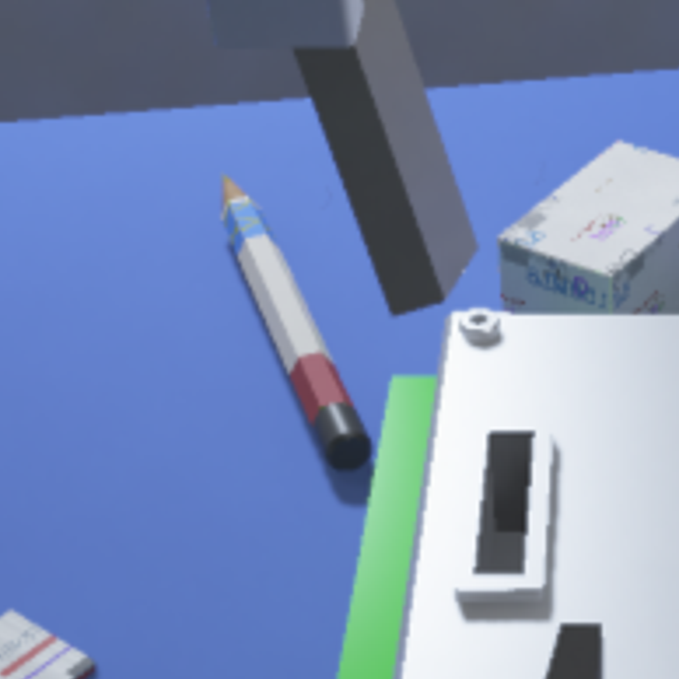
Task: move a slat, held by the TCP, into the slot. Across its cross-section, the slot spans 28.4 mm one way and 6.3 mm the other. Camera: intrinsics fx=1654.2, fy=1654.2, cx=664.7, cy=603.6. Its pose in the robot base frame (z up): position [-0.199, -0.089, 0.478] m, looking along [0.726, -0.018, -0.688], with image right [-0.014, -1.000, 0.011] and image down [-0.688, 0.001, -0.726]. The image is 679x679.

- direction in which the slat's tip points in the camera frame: [0.29, 0.88, 0.37]
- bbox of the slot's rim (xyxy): [472, 430, 535, 575]

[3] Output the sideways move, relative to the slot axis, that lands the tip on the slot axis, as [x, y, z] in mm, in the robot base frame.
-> [3.7, -5.2, 0.0]
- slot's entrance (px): [505, 499]
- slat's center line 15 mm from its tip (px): [391, 147]

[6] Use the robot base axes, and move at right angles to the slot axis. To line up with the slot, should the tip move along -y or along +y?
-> -y

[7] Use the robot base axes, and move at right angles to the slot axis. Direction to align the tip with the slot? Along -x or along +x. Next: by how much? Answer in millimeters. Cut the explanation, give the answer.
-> 3.7 mm +x

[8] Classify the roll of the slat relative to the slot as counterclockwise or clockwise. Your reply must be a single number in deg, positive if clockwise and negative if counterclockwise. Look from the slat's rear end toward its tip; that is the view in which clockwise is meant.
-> -1

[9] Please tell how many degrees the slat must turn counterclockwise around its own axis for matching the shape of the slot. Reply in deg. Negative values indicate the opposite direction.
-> -1

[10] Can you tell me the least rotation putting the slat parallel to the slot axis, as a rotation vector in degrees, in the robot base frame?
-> [17, -20, 0]

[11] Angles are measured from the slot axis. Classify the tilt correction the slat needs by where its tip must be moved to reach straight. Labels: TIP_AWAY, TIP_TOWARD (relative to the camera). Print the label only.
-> TIP_AWAY

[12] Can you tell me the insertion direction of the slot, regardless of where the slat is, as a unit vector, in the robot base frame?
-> [0.00, 0.00, -1.00]

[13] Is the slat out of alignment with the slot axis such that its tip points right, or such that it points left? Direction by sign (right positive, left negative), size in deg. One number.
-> +15

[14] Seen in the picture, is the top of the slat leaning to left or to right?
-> left

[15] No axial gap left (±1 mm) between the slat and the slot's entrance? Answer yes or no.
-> no
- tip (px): [438, 281]
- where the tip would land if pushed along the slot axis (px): [461, 518]

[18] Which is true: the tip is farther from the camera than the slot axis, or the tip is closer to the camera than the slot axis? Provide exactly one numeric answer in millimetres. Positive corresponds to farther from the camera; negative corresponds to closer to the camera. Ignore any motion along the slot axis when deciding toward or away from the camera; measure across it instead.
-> -3.0

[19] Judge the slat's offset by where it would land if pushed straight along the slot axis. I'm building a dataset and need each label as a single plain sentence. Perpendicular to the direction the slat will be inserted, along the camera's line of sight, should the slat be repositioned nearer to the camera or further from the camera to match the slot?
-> It should be repositioned further from the camera.
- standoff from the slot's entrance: 34.3 mm
